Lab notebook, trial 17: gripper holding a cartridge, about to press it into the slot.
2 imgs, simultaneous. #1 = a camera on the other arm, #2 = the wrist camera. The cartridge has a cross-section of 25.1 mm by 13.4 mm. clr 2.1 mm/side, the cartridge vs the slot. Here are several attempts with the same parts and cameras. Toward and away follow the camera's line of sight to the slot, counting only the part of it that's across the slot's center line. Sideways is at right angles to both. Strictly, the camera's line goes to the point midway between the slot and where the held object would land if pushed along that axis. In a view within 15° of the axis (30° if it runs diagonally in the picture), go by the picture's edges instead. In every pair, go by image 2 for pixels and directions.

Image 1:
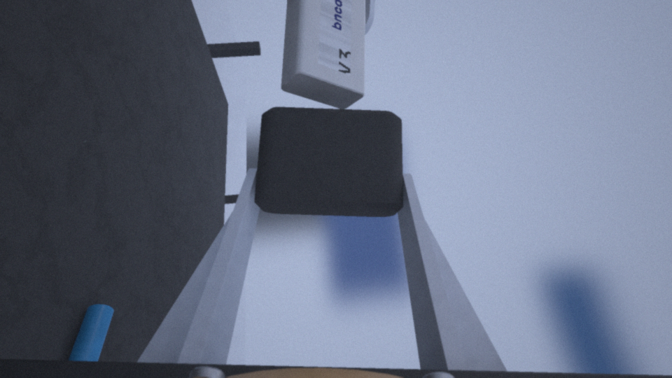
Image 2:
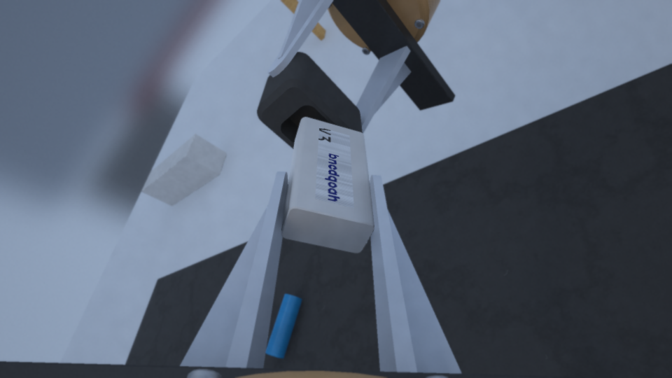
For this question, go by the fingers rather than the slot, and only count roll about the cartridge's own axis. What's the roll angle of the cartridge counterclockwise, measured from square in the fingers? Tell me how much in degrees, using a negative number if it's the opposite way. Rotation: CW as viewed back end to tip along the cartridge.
-16
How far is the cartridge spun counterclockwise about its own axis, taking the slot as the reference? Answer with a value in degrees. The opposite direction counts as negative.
30
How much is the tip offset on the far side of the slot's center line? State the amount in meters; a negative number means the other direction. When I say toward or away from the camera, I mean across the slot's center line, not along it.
-0.005
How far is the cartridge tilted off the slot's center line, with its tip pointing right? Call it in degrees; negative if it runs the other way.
0
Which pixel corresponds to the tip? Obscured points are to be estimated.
(329, 138)
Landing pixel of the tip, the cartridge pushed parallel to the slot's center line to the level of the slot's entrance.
(329, 129)

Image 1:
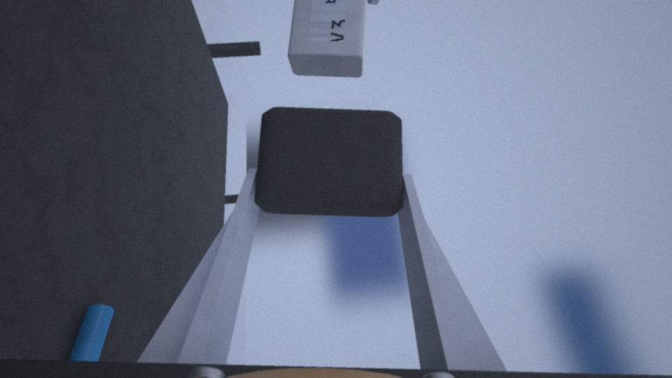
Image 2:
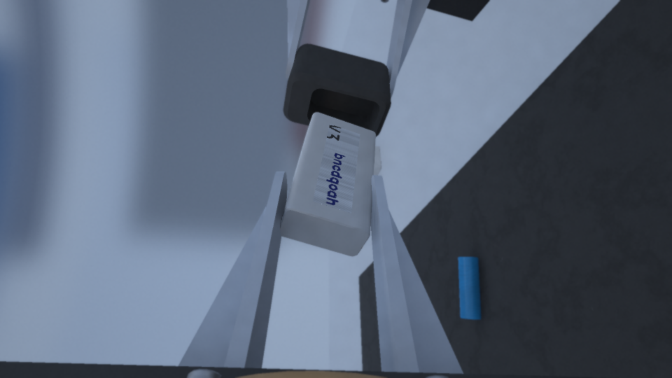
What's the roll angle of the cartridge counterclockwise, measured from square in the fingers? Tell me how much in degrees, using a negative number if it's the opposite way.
-16
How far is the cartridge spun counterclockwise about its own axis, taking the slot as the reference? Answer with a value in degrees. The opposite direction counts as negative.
-5
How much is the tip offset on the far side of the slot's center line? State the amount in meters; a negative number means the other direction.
-0.003
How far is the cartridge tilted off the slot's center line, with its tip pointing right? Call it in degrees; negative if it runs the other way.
3
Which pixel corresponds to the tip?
(340, 135)
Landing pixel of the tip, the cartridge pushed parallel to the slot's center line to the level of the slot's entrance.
(343, 107)

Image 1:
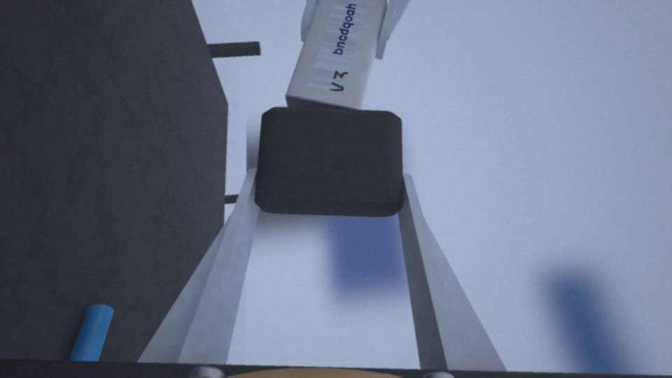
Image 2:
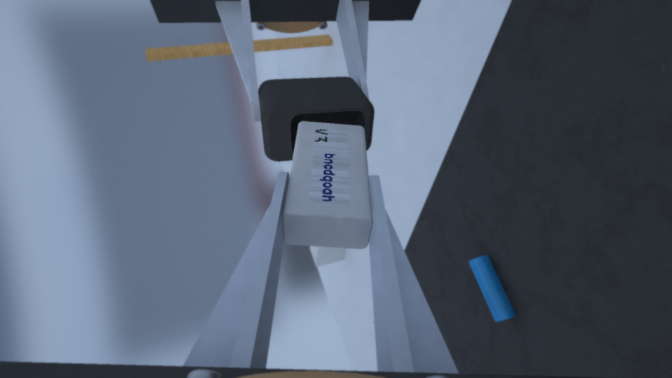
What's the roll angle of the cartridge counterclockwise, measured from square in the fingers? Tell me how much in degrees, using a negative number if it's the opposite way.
-3
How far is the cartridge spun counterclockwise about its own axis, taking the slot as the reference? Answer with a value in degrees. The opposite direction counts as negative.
-3
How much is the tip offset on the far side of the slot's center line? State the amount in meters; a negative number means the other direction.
0.000
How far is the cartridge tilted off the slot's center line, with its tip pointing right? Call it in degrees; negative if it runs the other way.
14
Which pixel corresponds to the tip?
(330, 138)
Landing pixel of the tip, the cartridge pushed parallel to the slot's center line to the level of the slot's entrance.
(328, 134)

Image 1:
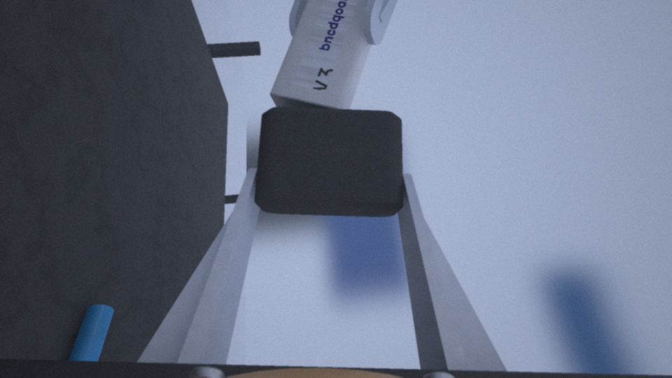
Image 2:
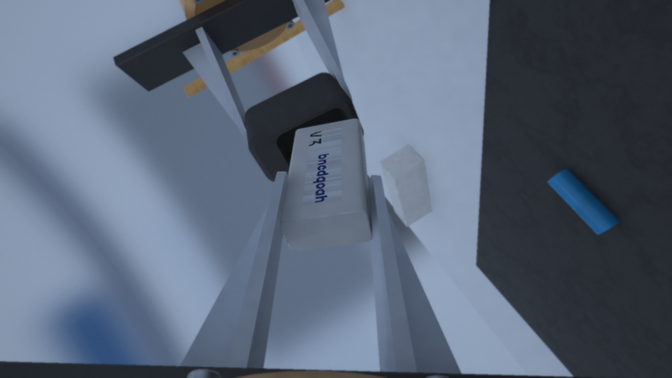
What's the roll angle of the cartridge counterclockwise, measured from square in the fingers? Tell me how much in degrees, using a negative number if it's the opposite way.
15
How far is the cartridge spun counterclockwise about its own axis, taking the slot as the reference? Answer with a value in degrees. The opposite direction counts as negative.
-9
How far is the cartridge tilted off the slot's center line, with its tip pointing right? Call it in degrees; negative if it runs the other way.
16
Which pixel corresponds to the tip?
(330, 138)
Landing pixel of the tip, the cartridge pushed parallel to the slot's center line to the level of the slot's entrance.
(328, 133)
